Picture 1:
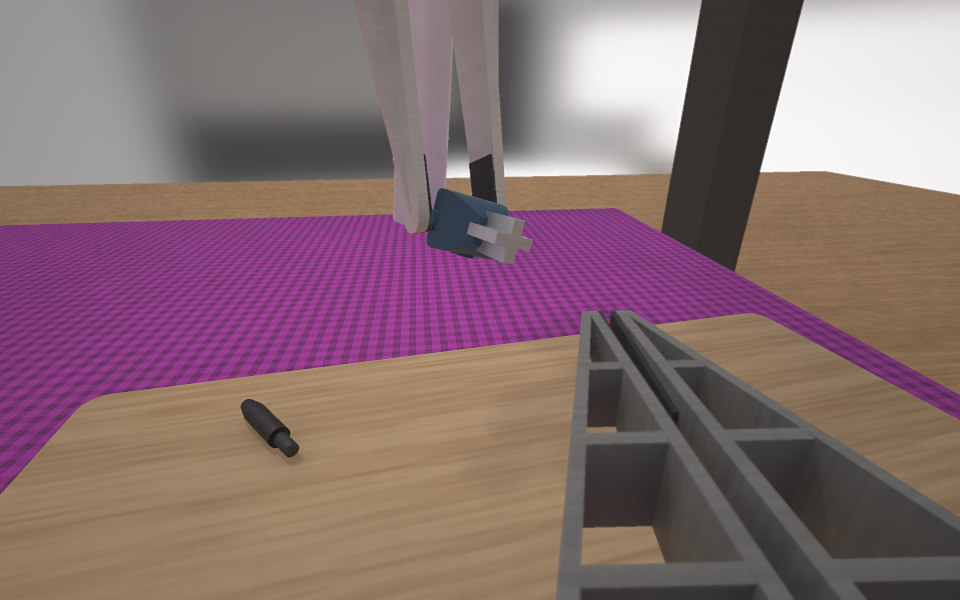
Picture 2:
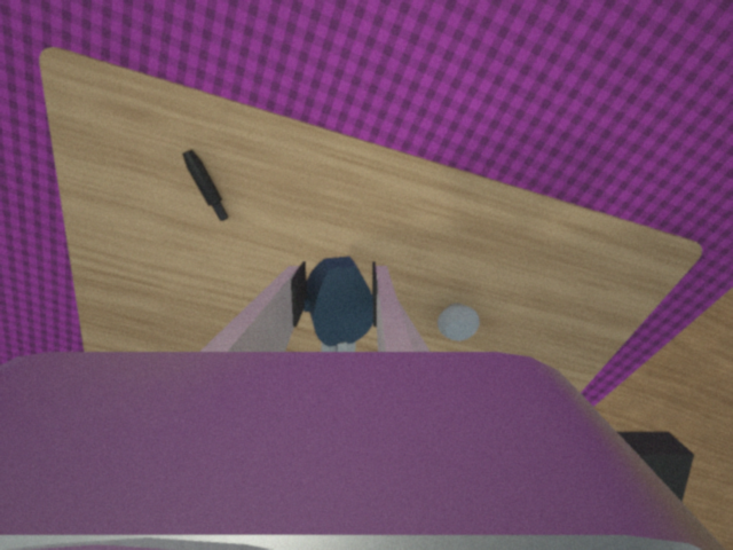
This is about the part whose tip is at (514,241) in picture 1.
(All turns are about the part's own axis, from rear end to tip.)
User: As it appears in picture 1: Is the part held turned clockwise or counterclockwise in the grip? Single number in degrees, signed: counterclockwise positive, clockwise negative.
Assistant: -16
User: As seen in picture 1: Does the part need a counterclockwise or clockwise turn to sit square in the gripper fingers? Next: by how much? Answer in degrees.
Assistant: 16° counterclockwise
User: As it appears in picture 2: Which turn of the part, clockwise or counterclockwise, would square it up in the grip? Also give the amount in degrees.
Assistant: 16° clockwise
